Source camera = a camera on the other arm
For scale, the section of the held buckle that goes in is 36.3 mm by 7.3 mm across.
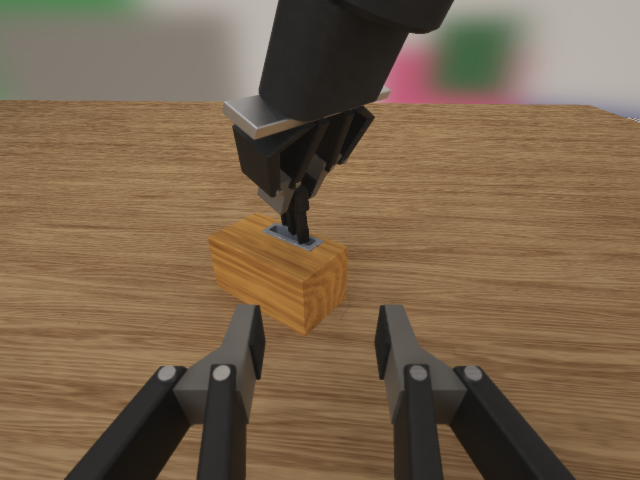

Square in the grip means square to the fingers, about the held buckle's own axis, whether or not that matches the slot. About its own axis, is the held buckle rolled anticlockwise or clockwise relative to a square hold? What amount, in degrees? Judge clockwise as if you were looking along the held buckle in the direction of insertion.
Clockwise, 26°

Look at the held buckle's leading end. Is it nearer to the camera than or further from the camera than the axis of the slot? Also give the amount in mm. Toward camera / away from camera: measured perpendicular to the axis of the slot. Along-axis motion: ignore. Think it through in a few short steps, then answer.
Leading end at (295, 232), slot at (291, 235)
Gap along the axis ≈ 0.4 mm
Pushed straight in, it lands at (295, 232)
Its miss has a component of 2.1 px further from the camera
Scale that way ≈ 0.71 px/mm
Offset = 2.1 / 0.71 = 3.0 mm
Answer: Further, 3.0 mm

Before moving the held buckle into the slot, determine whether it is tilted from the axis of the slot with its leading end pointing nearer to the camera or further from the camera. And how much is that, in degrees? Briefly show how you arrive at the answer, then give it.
Leading end at (295, 232)
20 mm back along its center line: (291, 207)
If it were straight, that would be at (293, 206)
The difference has a component of 0.4 px nearer to the camera
At about 0.65 px/mm, that's 0.4 / 0.65 = 0.6 mm
Its upper end leans asin(0.6 / 20) = 2° that way, so its leading end points further from the camera
Answer: Further, 2°

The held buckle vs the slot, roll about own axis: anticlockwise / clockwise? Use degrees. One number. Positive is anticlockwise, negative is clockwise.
-26

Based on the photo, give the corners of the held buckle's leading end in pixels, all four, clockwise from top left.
(281, 223), (290, 221), (309, 241), (299, 244)

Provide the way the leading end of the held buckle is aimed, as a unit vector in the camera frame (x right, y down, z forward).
[0.07, 0.83, 0.55]
